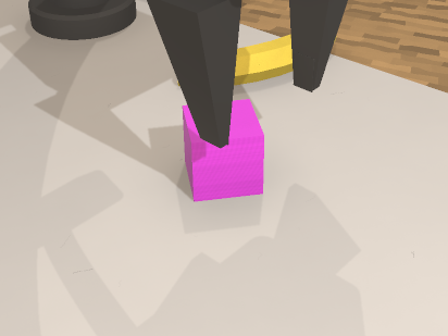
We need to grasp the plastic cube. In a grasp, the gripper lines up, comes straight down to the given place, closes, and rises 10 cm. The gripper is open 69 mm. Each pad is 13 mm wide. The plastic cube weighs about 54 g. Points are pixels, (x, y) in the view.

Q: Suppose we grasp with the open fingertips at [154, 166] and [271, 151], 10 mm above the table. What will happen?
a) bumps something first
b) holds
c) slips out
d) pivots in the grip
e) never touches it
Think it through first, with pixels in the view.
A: Way in: clear.
The fingers overlap it by 29 mm from their tips.
Width at the pads: 38 mm
Once gripped, the pads press on it head-on.
Weight: about 54 g
Center of mass: [222, 149], 5 mm horizontally from the middle of where it's gripped
The pads can hold that.
Answer: b
